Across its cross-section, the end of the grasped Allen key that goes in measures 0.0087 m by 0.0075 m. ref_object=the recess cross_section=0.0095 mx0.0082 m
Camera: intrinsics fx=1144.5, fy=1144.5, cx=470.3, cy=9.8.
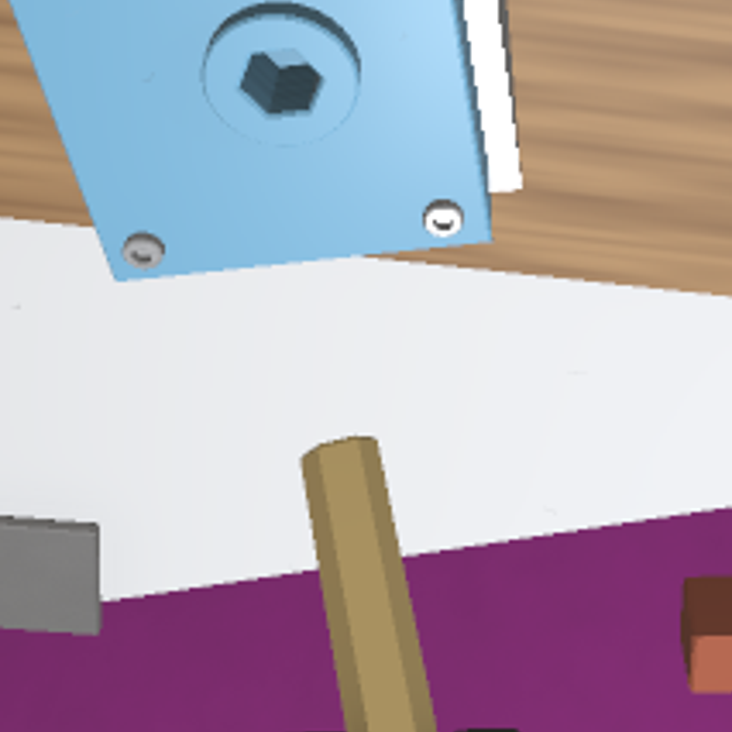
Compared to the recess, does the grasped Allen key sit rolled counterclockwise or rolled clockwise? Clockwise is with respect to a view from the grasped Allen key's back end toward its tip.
clockwise
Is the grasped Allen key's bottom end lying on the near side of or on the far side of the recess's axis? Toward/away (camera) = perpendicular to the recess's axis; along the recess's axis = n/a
far side
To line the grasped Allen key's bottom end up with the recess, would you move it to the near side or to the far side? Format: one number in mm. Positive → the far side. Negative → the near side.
-32
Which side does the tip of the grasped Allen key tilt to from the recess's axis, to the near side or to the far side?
near side
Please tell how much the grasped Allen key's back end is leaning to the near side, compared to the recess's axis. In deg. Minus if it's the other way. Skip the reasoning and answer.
-28
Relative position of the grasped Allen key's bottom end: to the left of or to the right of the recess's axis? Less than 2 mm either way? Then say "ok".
right
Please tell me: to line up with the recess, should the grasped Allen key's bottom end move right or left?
left
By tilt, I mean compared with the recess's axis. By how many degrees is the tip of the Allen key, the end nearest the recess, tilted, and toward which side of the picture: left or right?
19° to the left
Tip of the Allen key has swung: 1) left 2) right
1
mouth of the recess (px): (280, 84)
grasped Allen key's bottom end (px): (338, 445)
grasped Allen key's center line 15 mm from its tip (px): (365, 591)
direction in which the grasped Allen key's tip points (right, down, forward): [-0.25, -0.84, 0.48]
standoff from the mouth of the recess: 21 mm
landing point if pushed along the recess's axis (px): (353, 305)
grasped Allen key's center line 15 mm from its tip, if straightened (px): (324, 569)
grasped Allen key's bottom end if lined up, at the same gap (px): (250, 207)
